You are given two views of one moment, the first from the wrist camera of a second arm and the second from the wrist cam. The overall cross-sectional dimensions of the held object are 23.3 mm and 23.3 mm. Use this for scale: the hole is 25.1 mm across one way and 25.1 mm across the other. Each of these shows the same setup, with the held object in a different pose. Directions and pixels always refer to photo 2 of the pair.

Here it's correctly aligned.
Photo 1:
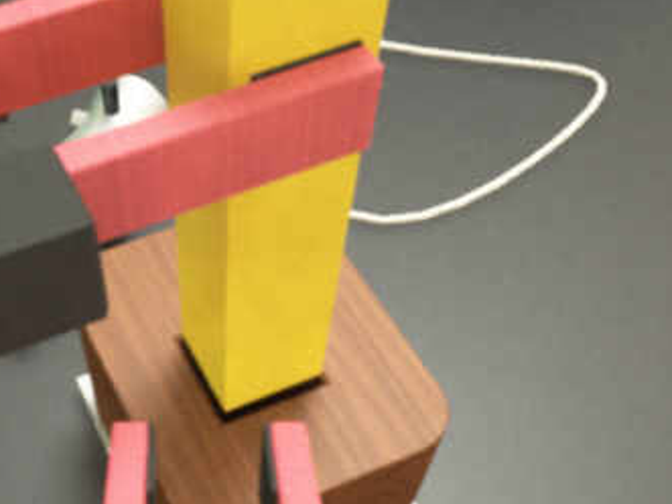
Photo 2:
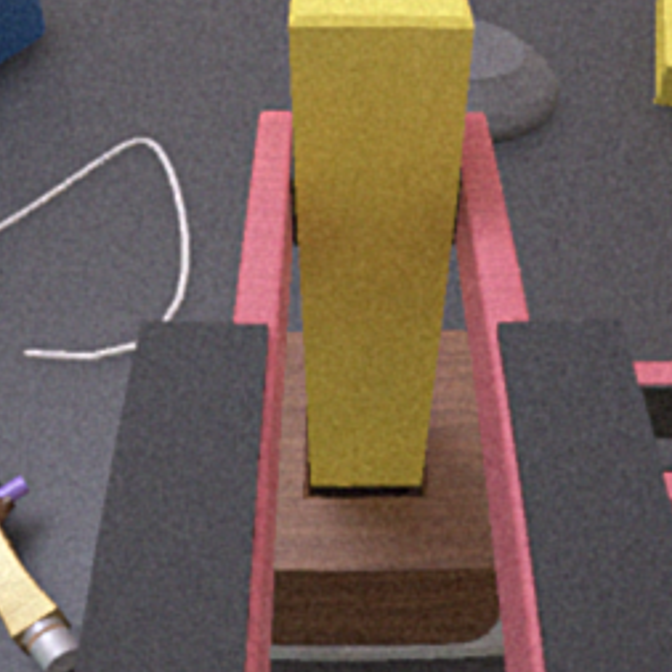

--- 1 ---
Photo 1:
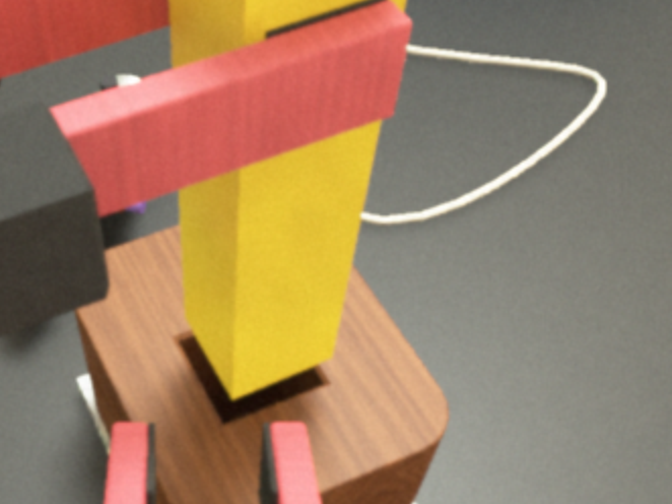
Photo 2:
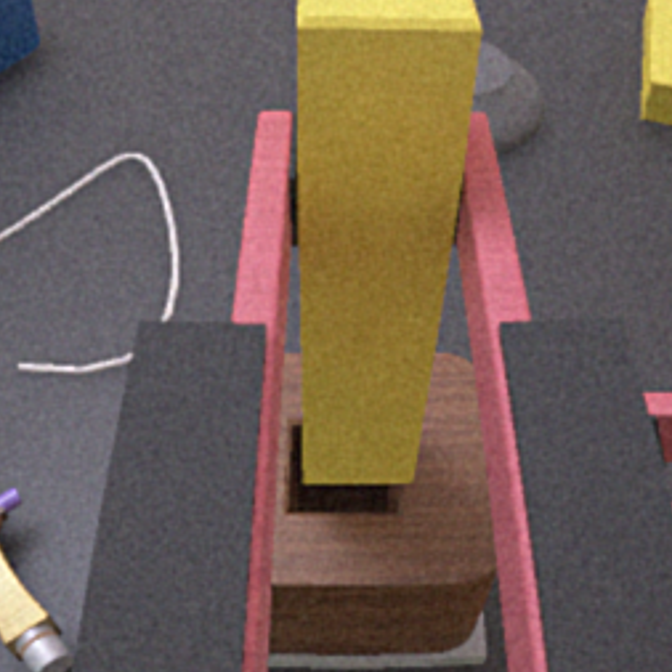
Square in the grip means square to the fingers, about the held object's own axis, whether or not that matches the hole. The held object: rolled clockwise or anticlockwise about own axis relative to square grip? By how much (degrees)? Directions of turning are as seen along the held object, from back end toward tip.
anticlockwise, 1.1°
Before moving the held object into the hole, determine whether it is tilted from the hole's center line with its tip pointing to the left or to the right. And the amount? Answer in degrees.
left, 1.1°
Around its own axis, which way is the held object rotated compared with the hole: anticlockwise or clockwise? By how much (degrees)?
anticlockwise, 1.1°
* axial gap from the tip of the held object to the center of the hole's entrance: 11.2 mm
